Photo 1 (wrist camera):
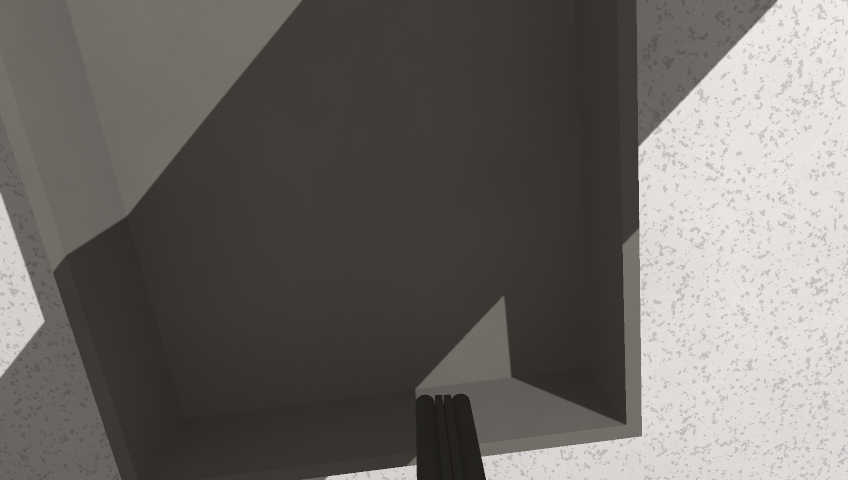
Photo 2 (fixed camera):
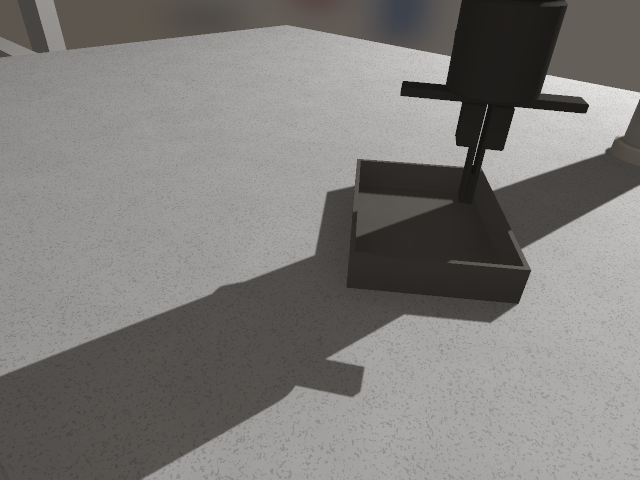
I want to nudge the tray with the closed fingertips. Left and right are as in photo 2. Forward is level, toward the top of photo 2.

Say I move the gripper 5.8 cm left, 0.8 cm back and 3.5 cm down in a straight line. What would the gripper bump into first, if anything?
Nothing
